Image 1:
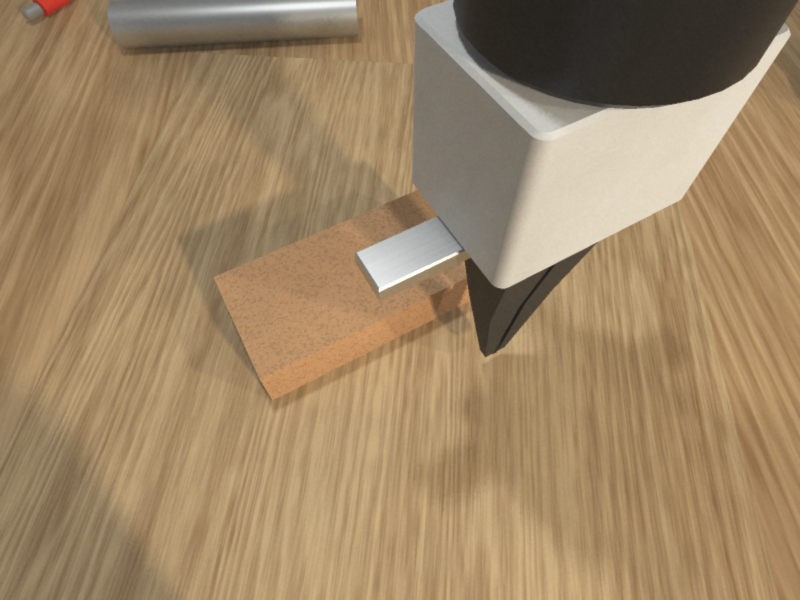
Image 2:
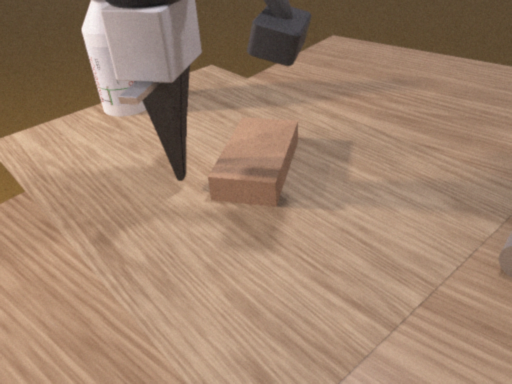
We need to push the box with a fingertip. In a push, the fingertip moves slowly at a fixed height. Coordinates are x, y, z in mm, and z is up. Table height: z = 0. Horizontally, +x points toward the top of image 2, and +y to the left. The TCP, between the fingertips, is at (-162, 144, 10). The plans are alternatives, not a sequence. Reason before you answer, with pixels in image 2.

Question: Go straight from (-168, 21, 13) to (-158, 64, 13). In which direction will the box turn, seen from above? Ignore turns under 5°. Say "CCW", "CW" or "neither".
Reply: Center of mass: (257, 157)
Path: (311, 173) to (265, 169)
Looking along the push, its line passes 20 mm left of the center of mass.
Pushing on the left turns it clockwise.
Answer: CW

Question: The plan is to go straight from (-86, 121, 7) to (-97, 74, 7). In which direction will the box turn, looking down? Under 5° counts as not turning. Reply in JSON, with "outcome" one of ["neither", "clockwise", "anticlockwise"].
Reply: Center of mass: (257, 157)
Path: (212, 141) to (255, 144)
Looking along the push, its line passes 36 mm left of the center of mass.
Pushing on the left turns it clockwise.
Answer: {"outcome": "clockwise"}

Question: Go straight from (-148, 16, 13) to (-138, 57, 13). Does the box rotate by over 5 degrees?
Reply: Center of mass: (257, 157)
Path: (314, 161) to (271, 158)
Looking along the push, its line passes 1 mm right of the center of mass.
That leaves almost no lever to turn it.
Answer: No.

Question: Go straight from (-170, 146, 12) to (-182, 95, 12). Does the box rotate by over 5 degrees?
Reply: Center of mass: (257, 157)
Path: (179, 181) to (231, 187)
Looking along the push, its line passes 51 mm right of the center of mass.
Pushing on the right turns it counterclockwise.
Answer: Yes

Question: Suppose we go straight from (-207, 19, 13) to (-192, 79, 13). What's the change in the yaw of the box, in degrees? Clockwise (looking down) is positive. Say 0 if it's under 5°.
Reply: Center of mass: (257, 157)
Path: (317, 198) to (248, 191)
Looking along the push, its line passes 58 mm left of the center of mass.
Pushing on the left turns it clockwise.
Answer: 19

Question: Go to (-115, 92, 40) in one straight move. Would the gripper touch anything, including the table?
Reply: Path of the gripper's tip: (182, 178) to (234, 125)
Height above the table: 10 mm to 40 mm
Nothing is in the way.
Answer: No.

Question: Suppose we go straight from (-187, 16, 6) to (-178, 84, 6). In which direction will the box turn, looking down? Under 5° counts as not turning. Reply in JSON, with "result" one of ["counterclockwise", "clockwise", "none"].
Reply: Center of mass: (257, 157)
Path: (318, 191) to (244, 188)
Looking along the push, its line passes 44 mm left of the center of mass.
Pushing on the left turns it clockwise.
Answer: {"result": "clockwise"}

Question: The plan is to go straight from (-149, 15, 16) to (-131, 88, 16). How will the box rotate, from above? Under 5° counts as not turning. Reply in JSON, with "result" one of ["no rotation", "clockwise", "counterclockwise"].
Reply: Center of mass: (257, 157)
Path: (316, 160) to (240, 154)
The line of the push goes through the center of mass.
That leaves almost no lever to turn it.
Answer: {"result": "no rotation"}
